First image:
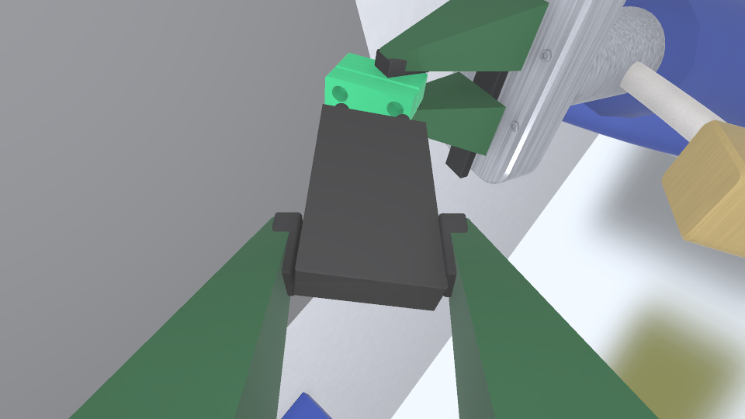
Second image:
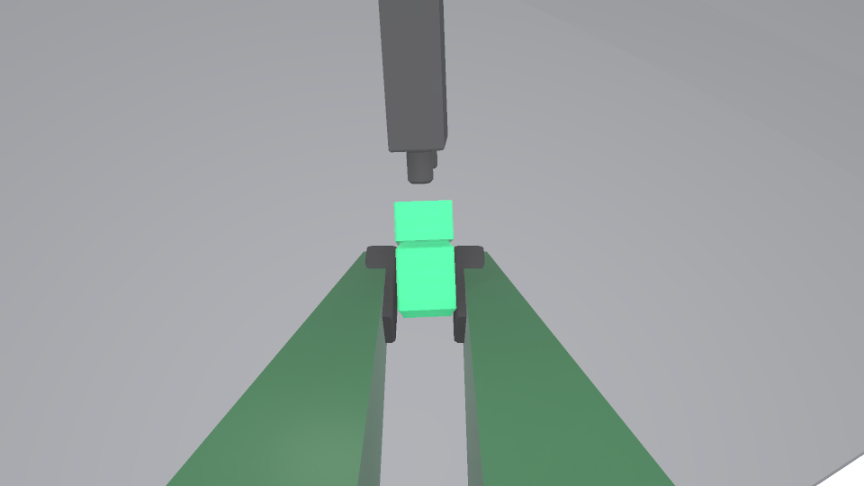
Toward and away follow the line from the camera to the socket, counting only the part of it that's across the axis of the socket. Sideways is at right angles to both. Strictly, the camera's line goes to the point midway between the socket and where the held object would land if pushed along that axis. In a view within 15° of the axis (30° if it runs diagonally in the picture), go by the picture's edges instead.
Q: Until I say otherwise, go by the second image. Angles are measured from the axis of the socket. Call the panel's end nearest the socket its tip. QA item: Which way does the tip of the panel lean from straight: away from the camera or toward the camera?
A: The tip leans 19° away from the camera.

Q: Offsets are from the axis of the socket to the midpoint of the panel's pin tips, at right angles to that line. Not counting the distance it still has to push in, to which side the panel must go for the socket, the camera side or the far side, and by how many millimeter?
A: To the far side, 4.9 mm.

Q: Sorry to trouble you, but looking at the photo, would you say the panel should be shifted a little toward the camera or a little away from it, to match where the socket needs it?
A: away

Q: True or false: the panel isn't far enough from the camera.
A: True

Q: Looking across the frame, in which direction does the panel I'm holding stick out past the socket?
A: To the right.
